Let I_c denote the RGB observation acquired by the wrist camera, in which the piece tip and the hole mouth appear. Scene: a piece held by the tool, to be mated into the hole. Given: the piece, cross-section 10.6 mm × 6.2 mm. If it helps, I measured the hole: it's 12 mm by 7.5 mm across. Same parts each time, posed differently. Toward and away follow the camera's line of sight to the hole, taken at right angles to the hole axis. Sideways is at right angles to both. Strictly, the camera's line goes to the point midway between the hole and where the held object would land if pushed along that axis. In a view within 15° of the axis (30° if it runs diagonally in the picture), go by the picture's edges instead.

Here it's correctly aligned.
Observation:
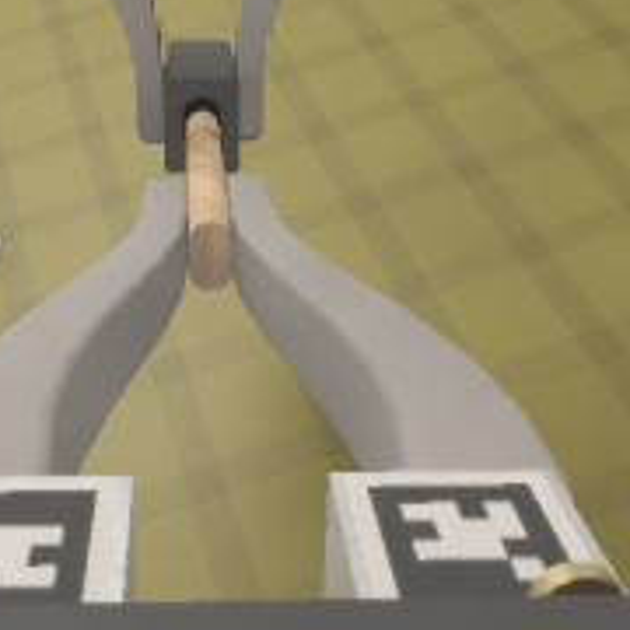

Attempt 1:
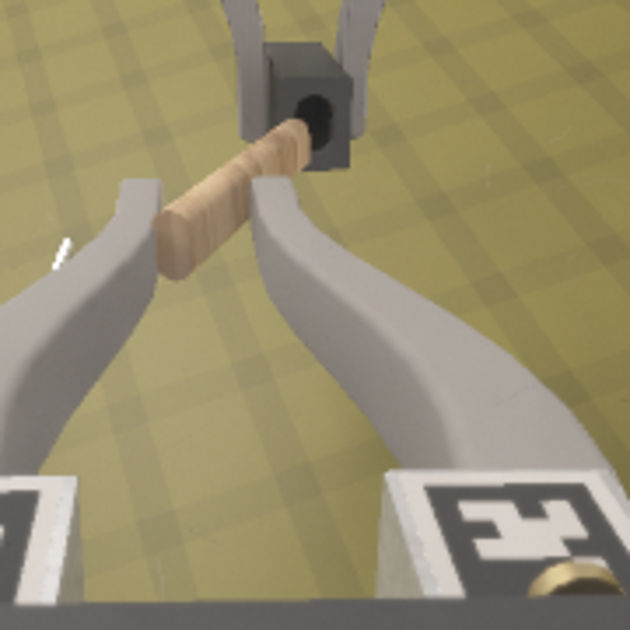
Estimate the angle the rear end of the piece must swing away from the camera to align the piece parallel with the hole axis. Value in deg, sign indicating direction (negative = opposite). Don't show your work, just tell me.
11
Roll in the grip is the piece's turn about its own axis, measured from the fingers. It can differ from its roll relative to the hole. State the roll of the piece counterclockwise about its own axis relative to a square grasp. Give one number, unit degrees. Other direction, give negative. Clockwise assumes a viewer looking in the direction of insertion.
5
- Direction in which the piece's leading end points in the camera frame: [0.36, -0.28, 0.89]

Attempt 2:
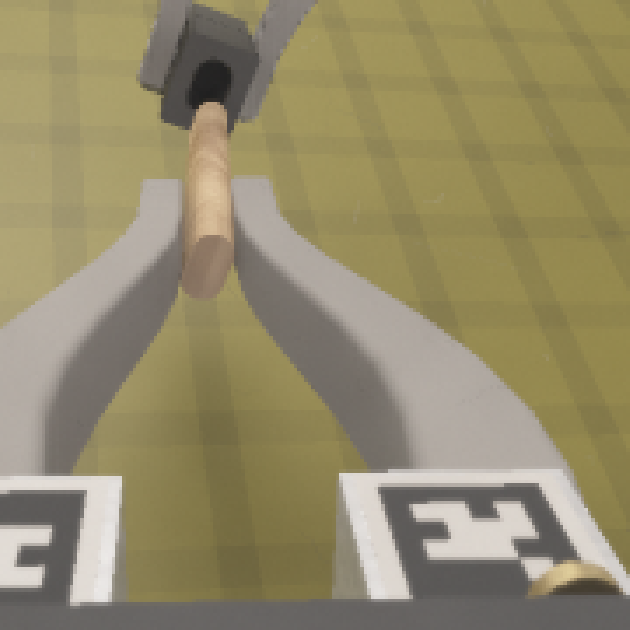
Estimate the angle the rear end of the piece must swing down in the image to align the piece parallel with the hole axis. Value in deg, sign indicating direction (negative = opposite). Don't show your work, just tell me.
-3
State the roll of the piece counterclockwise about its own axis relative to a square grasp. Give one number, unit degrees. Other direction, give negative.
-20
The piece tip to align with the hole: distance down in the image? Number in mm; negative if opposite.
-5.2
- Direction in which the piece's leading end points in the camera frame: [0.01, -0.39, 0.92]

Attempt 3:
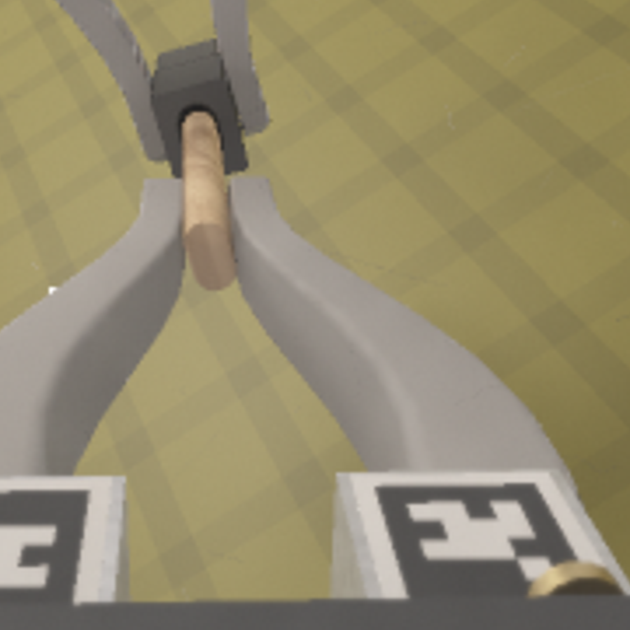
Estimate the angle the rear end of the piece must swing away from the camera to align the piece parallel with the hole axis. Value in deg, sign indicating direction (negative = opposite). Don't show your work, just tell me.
0
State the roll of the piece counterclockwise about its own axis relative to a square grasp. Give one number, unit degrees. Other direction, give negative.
16
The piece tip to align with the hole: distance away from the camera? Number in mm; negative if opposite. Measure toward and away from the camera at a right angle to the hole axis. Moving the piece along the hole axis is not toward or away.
0.1
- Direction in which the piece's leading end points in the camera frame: [-0.01, -0.33, 0.94]

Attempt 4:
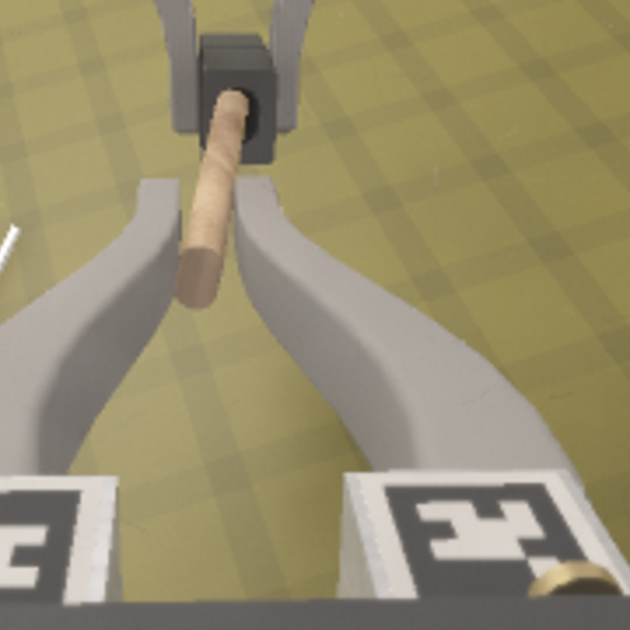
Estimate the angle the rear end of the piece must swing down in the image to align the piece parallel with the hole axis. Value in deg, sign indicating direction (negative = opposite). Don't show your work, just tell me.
-7
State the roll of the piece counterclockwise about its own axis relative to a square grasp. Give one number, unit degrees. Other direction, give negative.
-11
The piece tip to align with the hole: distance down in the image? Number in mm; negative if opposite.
3.1
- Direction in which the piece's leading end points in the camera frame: [0.10, -0.45, 0.89]

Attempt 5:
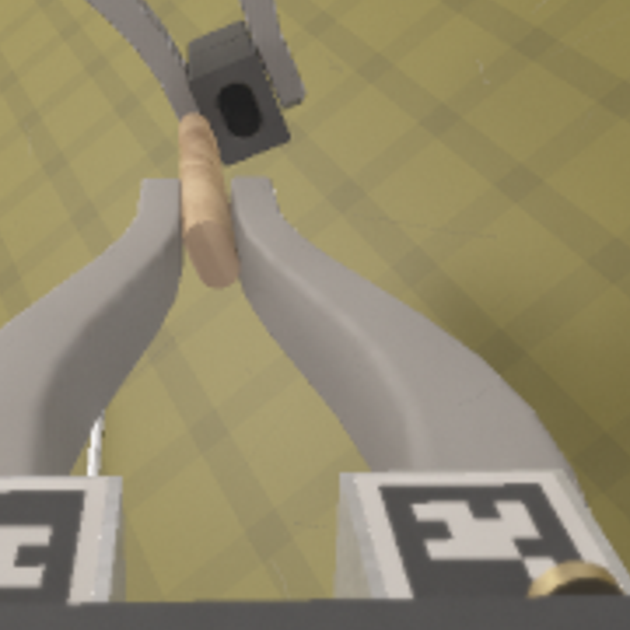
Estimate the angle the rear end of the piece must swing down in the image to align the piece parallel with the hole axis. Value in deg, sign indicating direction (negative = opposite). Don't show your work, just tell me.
1
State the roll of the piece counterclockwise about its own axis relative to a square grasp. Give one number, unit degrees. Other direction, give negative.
23
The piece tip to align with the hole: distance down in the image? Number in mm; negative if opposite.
-3.6
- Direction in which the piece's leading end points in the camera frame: [-0.03, -0.32, 0.95]

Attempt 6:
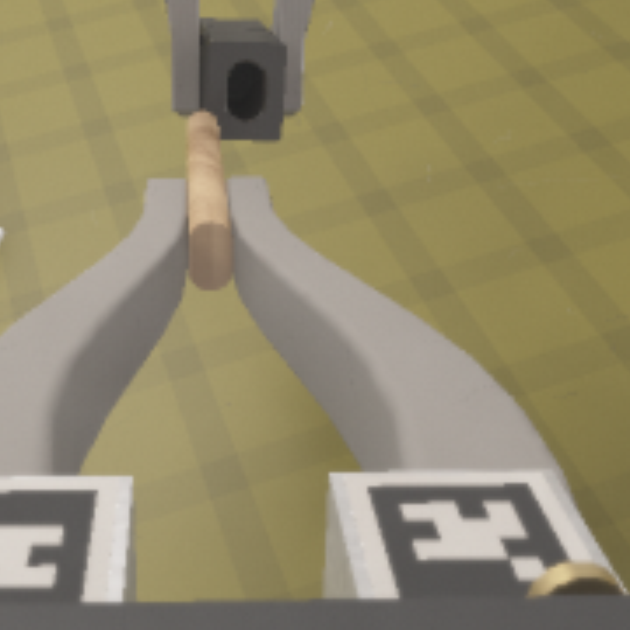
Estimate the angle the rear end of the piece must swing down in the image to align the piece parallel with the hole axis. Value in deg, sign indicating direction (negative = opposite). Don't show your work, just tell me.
-3
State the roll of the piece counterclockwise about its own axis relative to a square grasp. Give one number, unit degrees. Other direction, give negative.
0
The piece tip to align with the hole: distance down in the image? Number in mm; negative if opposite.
-8.4
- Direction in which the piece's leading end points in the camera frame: [-0.01, -0.33, 0.94]
